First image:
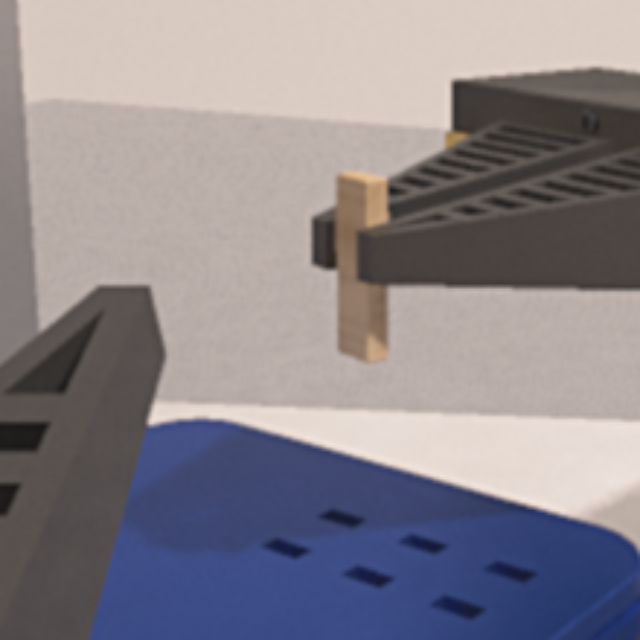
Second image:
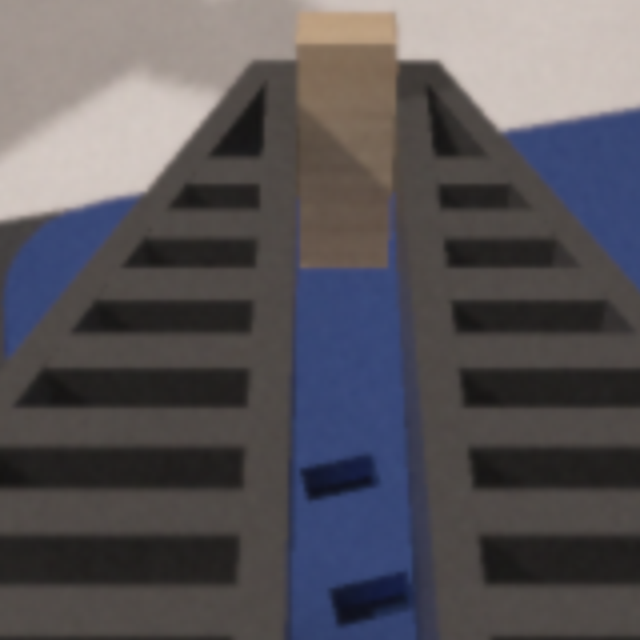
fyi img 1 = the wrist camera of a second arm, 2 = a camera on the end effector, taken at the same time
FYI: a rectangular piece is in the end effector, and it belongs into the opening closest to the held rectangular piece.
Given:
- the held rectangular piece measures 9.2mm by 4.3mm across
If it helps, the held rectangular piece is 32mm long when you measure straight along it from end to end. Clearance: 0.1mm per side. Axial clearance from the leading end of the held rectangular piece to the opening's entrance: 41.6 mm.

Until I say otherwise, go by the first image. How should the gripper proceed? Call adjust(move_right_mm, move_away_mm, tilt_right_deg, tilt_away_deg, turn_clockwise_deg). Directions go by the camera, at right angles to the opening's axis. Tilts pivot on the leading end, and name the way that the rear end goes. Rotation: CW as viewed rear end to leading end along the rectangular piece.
adjust(0.0, 0.0, -1, -1, -13)
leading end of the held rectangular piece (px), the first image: (362, 356)
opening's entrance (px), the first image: (368, 576)
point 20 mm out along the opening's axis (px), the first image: (365, 472)
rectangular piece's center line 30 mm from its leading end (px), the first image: (361, 188)
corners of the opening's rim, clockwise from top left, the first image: (340, 574), (357, 564), (396, 578), (379, 588)
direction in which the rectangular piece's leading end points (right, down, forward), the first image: [-0.02, 0.99, 0.15]
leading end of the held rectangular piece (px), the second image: (343, 254)
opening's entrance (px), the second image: (340, 477)
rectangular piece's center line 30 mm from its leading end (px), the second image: (346, 43)
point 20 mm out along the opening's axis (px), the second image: (341, 379)
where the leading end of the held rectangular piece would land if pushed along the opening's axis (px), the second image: (340, 477)
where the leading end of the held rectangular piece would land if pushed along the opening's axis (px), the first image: (368, 576)
